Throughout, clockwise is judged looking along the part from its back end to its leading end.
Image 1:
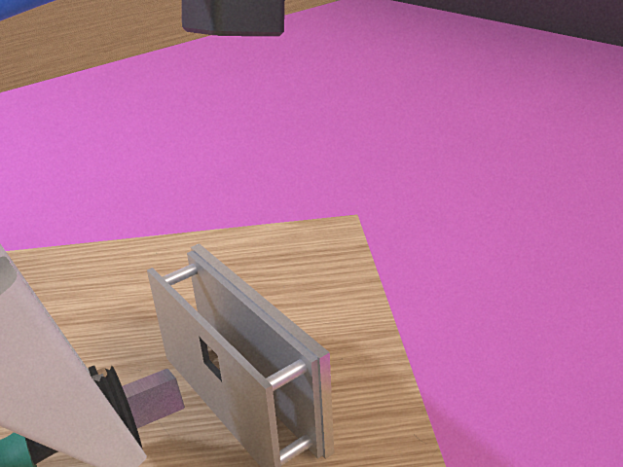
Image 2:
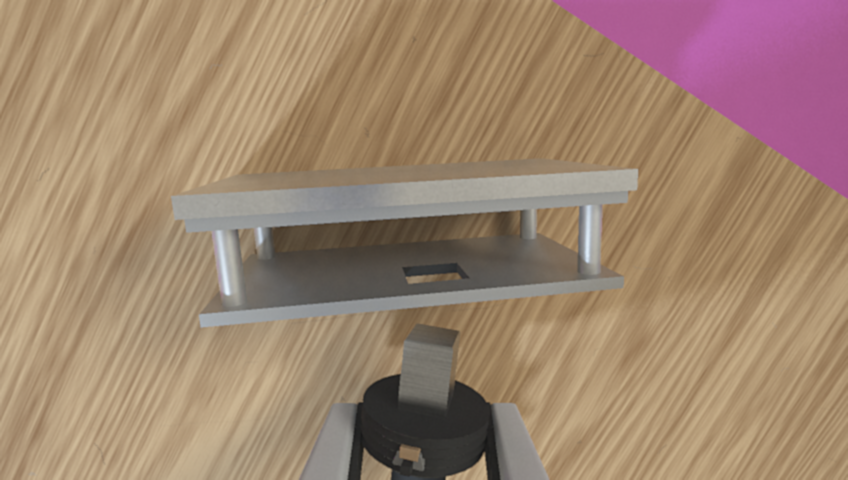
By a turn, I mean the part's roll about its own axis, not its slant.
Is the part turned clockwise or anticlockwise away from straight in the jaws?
Anticlockwise
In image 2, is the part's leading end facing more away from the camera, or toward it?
Toward
